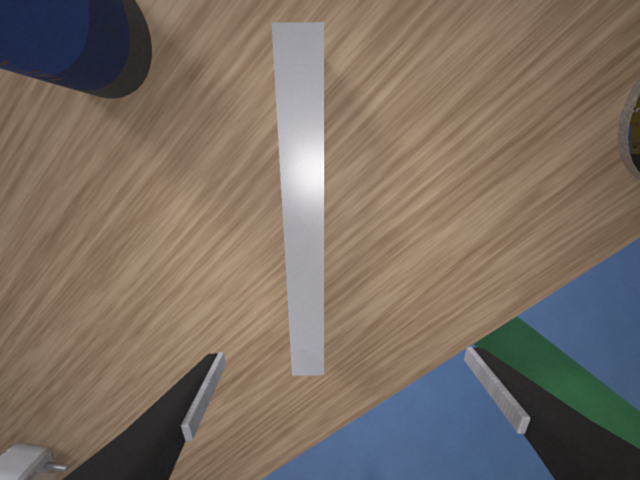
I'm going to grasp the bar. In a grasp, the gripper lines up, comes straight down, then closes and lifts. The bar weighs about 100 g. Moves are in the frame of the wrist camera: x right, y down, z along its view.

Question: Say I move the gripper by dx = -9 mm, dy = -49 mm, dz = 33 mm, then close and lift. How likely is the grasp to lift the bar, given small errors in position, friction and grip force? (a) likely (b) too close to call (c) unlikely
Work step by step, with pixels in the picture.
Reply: Open fingertips: [232, 242] and [413, 238]
Their height above the table: 18 mm
Way in: clear.
The fingers overlap it by 14 mm from their tips.
Width at the pads: 19 mm
Once gripped, the pads press on it head-on.
Weight: about 100 g
Center of mass: [305, 232], 5 mm horizontally from the middle of where it's gripped
The pads can hold that.
Answer: a
